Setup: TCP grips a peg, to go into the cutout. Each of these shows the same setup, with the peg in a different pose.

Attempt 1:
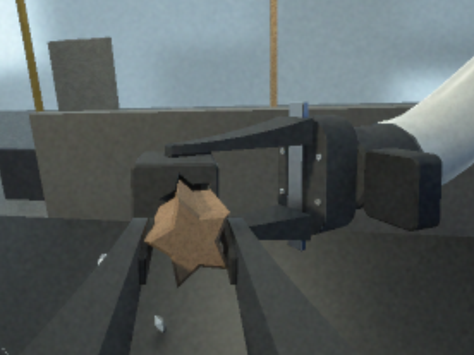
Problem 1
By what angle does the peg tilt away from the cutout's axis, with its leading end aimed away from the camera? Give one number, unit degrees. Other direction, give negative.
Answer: 9
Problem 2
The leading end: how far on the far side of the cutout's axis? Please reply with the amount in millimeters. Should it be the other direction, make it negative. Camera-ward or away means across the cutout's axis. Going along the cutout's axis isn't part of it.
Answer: 0

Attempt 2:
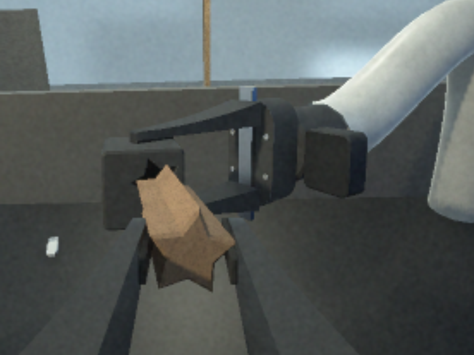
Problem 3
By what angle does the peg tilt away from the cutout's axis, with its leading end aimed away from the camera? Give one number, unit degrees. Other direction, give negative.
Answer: 4
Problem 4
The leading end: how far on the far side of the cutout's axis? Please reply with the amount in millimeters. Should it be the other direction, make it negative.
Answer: -3

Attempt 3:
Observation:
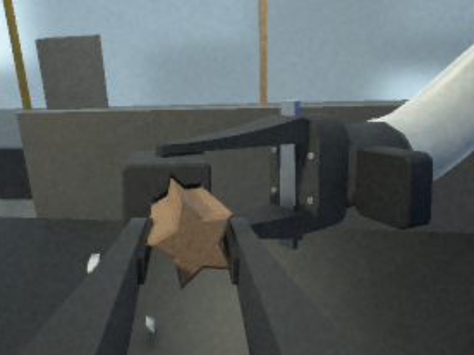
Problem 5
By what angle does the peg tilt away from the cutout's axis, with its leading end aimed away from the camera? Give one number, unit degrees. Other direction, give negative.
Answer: 8
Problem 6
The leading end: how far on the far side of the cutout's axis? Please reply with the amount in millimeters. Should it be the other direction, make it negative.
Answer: 0

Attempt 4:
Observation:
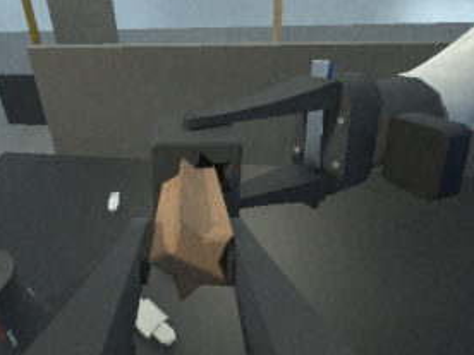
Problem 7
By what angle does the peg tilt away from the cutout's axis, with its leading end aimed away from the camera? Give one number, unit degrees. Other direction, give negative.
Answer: 8
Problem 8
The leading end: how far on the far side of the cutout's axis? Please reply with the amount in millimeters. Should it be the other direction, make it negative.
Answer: -2

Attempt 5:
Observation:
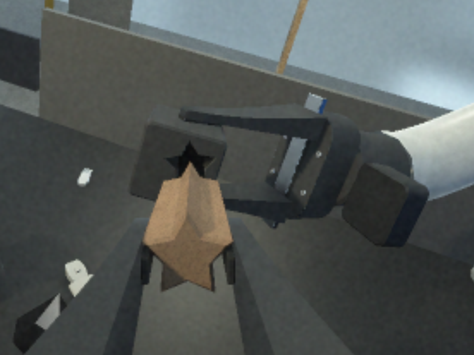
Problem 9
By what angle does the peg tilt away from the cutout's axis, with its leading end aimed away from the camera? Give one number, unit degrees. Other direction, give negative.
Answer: 10
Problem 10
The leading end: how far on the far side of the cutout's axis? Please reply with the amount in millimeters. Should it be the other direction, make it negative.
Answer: 3

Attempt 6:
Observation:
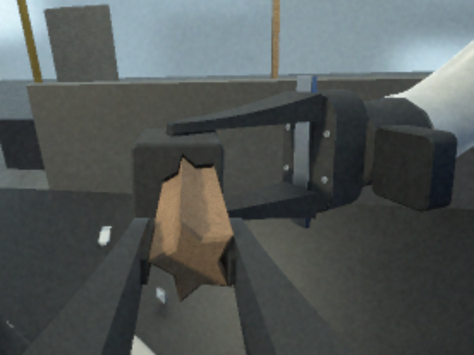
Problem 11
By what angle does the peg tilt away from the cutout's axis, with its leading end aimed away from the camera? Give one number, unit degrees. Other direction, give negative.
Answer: 0
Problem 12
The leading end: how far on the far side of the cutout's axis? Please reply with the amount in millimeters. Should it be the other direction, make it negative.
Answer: 0

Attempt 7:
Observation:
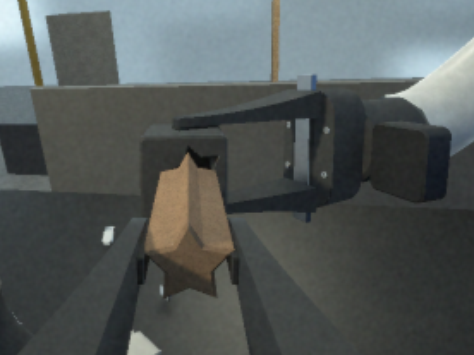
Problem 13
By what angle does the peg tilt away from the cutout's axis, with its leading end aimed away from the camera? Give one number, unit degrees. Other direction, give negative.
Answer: -3

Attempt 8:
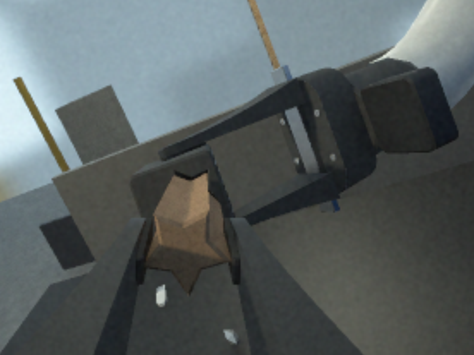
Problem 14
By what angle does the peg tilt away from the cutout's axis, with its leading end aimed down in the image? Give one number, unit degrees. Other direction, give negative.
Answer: 0
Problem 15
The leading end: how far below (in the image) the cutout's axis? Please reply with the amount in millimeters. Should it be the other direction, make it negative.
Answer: 0
